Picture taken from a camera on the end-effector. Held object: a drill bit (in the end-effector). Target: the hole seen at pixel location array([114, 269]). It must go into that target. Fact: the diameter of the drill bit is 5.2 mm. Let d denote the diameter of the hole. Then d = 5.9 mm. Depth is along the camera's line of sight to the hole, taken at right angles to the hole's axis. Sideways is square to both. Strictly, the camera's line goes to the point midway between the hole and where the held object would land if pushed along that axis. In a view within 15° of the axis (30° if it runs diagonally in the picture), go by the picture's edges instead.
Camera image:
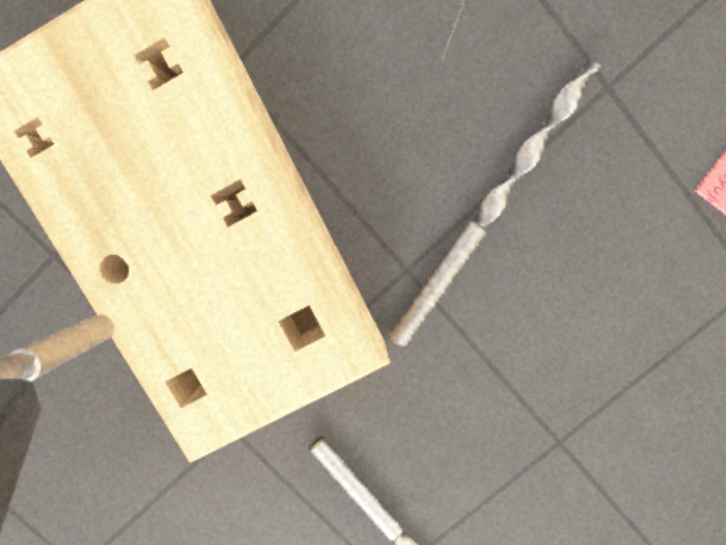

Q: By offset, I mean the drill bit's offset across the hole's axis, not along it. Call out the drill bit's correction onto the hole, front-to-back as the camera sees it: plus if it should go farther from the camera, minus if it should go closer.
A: -5.8 mm

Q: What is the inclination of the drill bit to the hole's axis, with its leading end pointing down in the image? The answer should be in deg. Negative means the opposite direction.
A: 0

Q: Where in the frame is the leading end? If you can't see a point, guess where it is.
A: x=102, y=326

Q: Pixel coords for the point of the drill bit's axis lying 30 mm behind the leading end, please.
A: x=32, y=361

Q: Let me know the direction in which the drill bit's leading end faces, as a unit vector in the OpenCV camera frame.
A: [0.01, -0.27, 0.96]

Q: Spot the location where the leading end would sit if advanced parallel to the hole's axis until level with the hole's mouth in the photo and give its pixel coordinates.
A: x=110, y=322

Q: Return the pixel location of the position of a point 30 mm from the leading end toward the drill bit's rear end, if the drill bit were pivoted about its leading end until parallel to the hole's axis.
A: x=34, y=361

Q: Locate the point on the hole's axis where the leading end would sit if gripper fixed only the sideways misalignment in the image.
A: x=106, y=271

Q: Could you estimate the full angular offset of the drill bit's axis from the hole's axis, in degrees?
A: 1°
